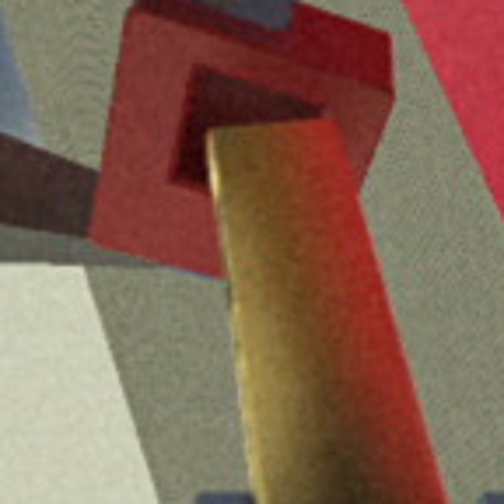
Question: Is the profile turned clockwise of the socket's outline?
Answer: No.
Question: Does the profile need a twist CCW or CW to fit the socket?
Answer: It needs a 19° twist CW.
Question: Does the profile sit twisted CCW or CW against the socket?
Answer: It sits twisted 19° CCW.
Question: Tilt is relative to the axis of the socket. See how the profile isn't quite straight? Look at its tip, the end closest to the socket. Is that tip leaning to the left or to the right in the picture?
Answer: Left
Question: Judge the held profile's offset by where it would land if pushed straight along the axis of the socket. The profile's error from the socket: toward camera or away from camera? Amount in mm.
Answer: Toward camera, 2.0 mm.
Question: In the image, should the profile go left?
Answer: Yes
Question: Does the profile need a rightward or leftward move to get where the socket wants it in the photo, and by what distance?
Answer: Leftward, 5.3 mm
